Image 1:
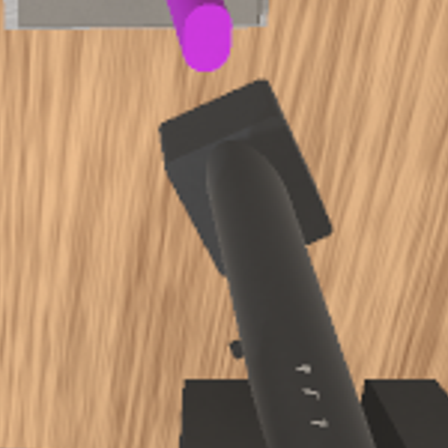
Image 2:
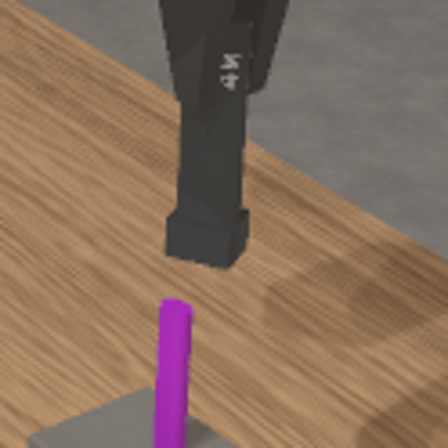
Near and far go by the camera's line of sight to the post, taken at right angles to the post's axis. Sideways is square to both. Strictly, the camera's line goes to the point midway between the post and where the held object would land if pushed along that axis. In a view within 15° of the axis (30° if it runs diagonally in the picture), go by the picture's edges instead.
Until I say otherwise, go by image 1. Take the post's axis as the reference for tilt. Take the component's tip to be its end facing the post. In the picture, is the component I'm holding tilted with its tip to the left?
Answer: No

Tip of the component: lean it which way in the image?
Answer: Left

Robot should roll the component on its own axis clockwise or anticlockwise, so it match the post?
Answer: clockwise

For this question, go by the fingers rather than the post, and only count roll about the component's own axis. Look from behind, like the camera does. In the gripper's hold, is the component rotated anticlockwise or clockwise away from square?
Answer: It's rotated anticlockwise by 27 degrees.

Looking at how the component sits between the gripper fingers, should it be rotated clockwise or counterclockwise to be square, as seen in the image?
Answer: Clockwise

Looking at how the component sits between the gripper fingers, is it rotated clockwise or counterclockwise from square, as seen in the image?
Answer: Counterclockwise

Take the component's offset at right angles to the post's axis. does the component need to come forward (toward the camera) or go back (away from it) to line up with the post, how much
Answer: forward, 7.4 mm
